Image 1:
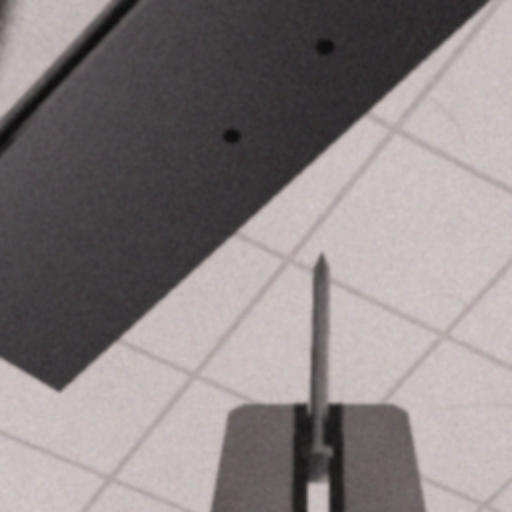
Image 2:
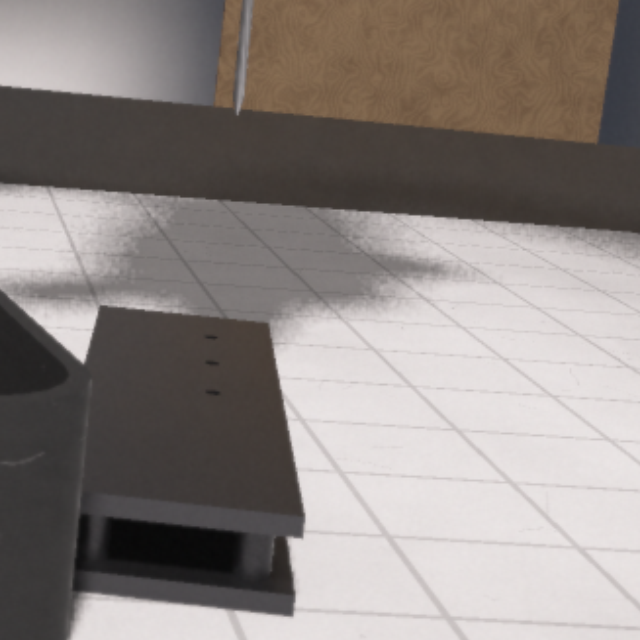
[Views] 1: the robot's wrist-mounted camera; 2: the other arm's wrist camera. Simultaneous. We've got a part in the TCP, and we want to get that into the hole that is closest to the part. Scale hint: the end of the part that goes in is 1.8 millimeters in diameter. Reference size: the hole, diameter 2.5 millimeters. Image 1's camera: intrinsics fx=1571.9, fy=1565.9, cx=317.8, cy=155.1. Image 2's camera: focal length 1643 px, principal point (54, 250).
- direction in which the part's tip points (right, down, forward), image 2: [-0.08, 0.98, 0.19]
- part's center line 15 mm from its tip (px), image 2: (245, 22)
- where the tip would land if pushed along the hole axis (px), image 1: (322, 44)
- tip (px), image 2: (236, 115)

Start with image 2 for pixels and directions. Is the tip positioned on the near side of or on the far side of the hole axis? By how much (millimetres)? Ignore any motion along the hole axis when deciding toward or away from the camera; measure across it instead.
0 mm
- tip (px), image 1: (322, 252)
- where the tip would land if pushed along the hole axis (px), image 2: (209, 362)
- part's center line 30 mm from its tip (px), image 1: (317, 463)
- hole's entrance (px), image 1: (325, 47)
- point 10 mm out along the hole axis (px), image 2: (218, 304)
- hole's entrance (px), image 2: (212, 363)
